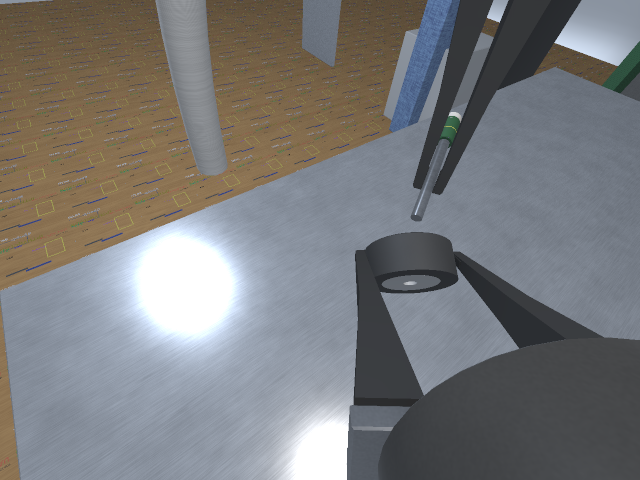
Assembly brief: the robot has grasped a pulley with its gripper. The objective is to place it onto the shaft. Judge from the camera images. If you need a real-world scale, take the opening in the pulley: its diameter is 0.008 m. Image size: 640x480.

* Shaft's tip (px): [416, 218]
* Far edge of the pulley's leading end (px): [400, 263]
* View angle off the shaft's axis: 56°
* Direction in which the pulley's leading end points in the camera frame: [0.02, -0.91, 0.41]
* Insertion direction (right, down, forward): [0.42, -0.82, 0.38]
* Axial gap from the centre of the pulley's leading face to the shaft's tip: 21 mm
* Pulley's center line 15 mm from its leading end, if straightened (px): [398, 270]
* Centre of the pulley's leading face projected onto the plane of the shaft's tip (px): [416, 222]
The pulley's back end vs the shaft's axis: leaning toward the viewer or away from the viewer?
Away
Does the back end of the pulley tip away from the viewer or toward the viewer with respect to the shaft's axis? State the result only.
Away
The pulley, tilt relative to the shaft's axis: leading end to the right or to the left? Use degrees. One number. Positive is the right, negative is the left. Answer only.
-24
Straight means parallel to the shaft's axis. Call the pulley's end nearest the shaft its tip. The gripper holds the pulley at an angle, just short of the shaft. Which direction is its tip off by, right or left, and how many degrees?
Left, 24 degrees
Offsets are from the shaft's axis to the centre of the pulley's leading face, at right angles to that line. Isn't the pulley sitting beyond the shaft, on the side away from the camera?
Yes
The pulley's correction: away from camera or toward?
Toward the camera.
